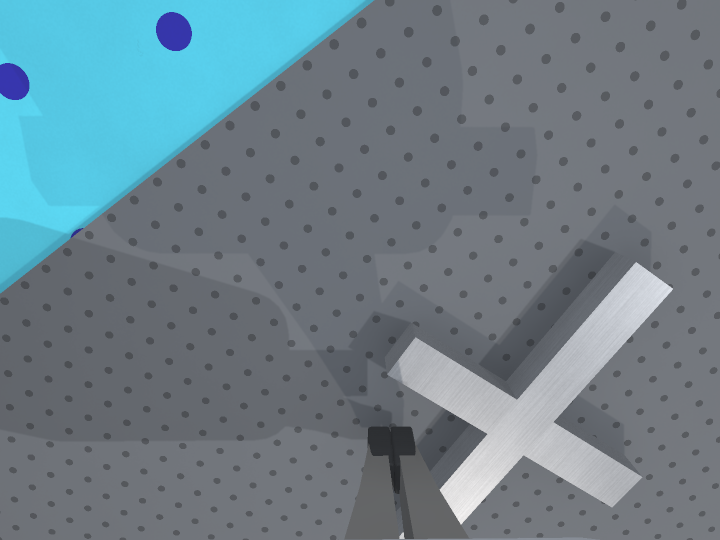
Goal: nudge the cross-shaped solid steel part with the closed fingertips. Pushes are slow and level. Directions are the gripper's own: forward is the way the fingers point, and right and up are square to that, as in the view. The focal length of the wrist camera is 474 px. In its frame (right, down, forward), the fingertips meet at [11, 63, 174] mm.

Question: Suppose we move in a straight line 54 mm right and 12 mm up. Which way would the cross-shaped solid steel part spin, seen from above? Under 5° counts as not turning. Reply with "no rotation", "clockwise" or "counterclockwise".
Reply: no rotation

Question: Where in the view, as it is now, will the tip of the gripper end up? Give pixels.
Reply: [538, 411]

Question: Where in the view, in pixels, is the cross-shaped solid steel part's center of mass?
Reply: [514, 417]

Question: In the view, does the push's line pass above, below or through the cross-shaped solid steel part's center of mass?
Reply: Through it

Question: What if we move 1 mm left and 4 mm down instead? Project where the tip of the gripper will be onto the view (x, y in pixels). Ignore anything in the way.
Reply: [387, 448]
